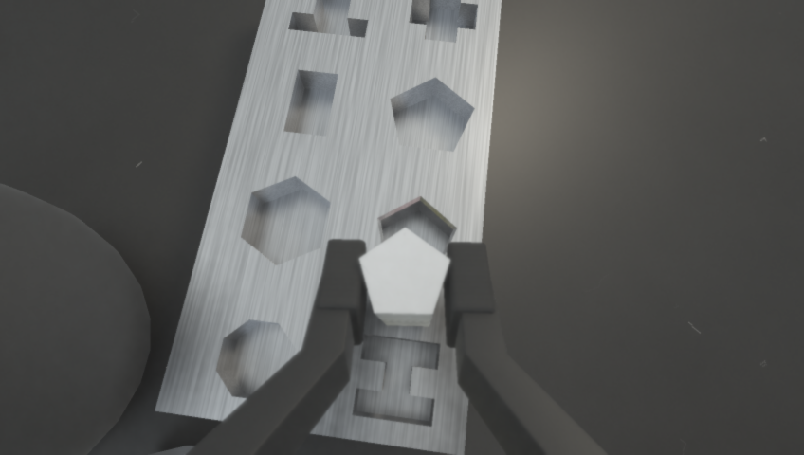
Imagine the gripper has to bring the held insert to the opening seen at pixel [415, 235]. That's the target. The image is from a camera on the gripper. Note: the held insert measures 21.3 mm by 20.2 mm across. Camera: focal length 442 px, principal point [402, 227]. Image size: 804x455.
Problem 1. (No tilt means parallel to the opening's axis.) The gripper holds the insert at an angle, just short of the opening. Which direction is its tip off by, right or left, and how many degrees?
Right, 2 degrees
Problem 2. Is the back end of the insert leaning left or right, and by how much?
Left, 2°
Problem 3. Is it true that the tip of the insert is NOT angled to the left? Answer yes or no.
yes
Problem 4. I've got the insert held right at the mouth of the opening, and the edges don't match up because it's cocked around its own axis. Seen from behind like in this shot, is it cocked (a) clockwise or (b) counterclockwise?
b
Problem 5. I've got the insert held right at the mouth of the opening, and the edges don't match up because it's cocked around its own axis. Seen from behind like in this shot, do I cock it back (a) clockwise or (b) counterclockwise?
a
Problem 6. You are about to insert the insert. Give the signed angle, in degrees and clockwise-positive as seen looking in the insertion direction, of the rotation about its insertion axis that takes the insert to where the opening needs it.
+6°
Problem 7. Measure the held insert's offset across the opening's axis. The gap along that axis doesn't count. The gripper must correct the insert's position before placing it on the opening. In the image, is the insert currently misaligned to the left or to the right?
To the left
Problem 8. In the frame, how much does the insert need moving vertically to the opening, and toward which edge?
20.8 mm, toward the top edge
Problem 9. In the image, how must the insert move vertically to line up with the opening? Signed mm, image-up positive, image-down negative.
+20.8 mm
